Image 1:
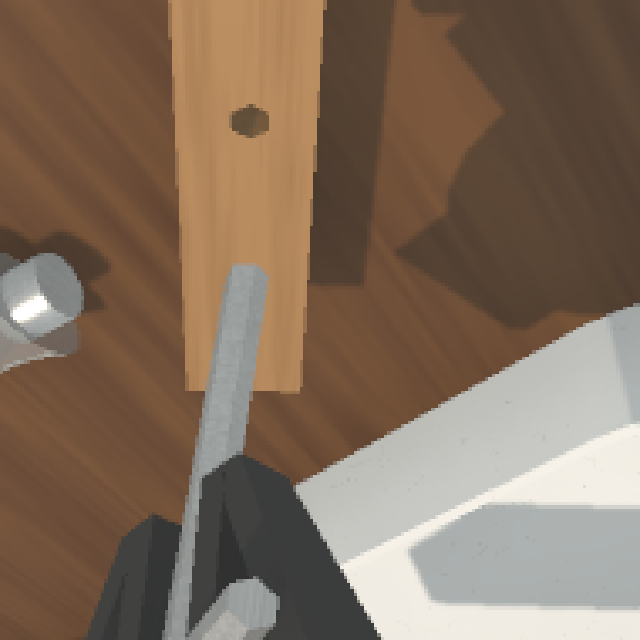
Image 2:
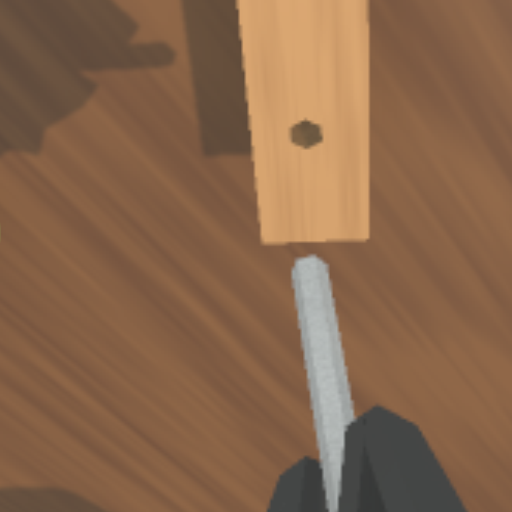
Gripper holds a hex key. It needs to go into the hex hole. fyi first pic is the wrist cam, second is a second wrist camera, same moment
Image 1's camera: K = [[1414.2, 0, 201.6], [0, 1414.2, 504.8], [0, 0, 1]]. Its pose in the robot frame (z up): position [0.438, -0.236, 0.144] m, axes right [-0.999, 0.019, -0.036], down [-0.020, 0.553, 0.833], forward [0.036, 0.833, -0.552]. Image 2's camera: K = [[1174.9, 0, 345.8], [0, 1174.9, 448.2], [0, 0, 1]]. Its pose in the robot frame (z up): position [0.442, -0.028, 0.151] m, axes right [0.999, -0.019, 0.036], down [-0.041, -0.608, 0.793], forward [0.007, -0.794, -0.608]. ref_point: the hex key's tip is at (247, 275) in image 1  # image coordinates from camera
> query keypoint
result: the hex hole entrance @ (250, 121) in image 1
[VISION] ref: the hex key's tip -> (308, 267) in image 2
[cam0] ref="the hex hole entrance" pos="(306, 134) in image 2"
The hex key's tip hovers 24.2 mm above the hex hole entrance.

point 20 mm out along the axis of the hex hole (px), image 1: (247, 253)
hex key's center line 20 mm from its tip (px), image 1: (222, 431)
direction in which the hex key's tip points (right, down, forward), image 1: [0.14, -0.82, 0.56]
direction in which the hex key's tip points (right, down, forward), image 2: [-0.14, -0.79, 0.59]
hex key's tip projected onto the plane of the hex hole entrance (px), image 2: (305, 142)
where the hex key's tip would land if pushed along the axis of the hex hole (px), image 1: (251, 113)
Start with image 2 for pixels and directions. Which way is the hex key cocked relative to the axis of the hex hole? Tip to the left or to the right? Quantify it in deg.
left, 6°
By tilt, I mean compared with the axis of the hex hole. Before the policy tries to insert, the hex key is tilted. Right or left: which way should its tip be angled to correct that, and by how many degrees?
Right, 6 degrees
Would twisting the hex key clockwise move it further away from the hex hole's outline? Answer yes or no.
Yes
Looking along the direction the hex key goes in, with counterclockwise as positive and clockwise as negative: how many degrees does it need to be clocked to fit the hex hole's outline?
21°
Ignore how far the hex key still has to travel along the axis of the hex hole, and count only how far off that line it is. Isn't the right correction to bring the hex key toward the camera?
Yes
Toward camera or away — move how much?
1 mm toward the camera.
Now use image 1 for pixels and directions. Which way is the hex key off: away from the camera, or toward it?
toward
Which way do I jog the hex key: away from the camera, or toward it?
away
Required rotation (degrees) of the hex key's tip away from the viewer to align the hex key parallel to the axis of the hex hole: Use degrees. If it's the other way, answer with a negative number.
-1
